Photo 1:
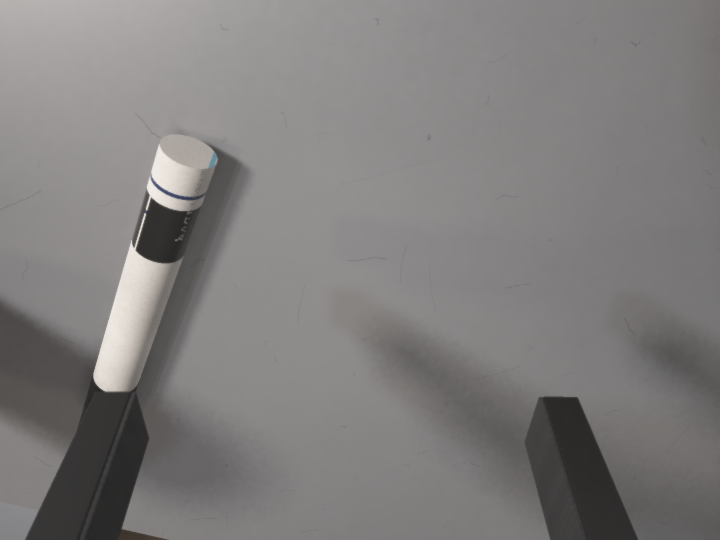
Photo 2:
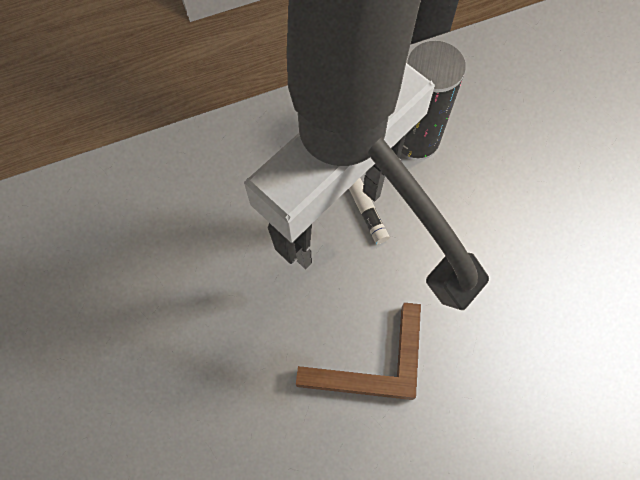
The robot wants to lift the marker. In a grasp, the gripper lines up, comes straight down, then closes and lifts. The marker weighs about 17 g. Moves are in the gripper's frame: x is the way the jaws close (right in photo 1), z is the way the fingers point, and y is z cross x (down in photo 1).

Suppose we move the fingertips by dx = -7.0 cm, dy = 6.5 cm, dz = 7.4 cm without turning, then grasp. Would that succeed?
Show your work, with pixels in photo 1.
Open fingertips: (36, 365) and (263, 368)
Their height above the table: 0.5 cm
Way in: clear.
The fingers overlap it by 1.1 cm from their tips.
Width at the pads: 2.1 cm
Once gripped, the pads press on it head-on.
Weight: about 17 g
Center of mass: (134, 321), 2.8 cm horizontally from the middle of where it's gripped
The pads can hold that.
Answer: Yes.

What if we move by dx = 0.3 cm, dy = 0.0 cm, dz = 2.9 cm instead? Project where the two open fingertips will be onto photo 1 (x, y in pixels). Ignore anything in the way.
(185, 322) and (516, 327)

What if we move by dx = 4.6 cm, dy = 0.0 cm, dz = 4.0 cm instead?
(359, 297) and (668, 302)

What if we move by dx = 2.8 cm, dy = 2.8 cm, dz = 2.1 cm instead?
(290, 421) and (596, 424)
